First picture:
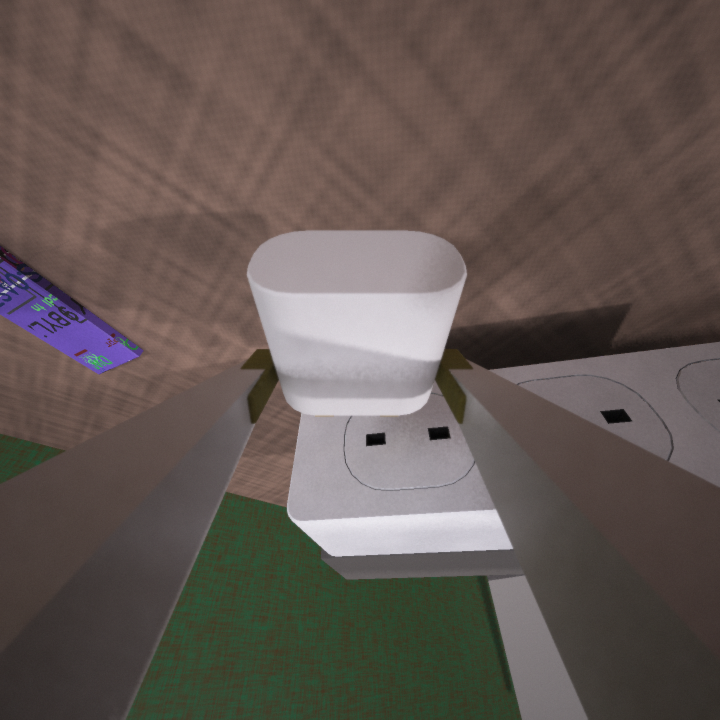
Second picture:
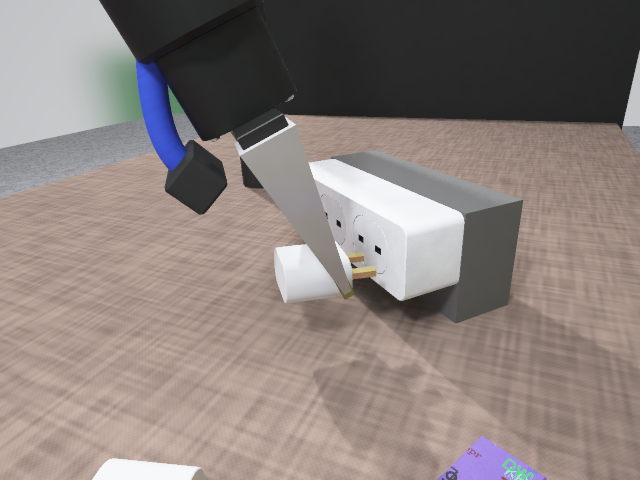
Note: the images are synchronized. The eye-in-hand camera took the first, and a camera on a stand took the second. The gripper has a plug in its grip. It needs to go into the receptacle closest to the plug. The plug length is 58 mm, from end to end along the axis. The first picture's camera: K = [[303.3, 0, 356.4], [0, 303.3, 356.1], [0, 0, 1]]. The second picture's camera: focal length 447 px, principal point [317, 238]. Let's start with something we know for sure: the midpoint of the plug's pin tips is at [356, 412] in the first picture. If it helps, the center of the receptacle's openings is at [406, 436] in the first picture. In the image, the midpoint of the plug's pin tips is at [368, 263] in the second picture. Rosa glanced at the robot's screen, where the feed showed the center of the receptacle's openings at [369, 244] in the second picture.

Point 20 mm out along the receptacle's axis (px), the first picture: [401, 402]
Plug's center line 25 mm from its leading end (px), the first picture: [356, 365]
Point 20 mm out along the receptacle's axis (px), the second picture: [343, 250]
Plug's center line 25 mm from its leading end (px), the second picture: [331, 268]
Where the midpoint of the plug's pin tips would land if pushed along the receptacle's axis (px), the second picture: [381, 260]
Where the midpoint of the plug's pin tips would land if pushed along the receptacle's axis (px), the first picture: [362, 427]
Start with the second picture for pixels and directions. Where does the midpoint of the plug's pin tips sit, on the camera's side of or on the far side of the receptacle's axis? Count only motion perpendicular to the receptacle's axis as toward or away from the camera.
Camera's side
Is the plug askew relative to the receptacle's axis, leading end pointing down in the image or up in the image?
Down
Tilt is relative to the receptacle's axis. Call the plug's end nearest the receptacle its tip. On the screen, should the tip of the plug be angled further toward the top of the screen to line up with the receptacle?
Yes
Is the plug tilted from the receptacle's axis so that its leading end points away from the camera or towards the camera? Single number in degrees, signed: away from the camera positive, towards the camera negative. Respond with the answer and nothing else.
-9
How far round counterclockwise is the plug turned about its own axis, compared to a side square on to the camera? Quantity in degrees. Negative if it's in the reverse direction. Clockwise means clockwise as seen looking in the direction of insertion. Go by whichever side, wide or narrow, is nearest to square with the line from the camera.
-28
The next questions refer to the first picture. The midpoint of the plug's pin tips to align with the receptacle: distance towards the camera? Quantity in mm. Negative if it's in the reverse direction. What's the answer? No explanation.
7.8
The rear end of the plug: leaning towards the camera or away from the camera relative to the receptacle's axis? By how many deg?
4° towards
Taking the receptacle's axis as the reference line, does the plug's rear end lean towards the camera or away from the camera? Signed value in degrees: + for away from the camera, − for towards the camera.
-4
